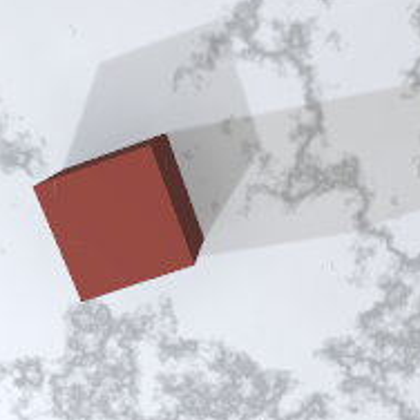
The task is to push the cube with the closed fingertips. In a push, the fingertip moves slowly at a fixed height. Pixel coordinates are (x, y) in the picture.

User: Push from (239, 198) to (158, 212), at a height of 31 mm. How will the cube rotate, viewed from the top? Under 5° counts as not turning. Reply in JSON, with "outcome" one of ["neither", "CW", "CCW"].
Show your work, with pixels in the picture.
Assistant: In the picture, it goes mostly left.
The center of mass is at (125, 214). Projected to the push's height, it's at (120, 219).
The push's line passes through the center of mass.
Pushing left, through the center of mass, slides it with almost no turn.
Answer: {"outcome": "neither"}
